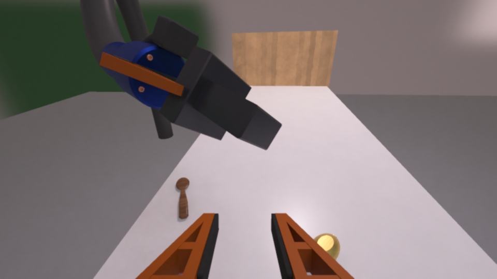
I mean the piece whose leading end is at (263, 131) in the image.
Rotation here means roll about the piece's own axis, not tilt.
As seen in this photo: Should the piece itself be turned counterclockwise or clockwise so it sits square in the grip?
counterclockwise
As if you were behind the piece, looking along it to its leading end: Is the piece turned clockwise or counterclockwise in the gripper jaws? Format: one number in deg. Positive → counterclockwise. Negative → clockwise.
9.7
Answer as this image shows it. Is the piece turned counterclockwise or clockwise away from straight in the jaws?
clockwise
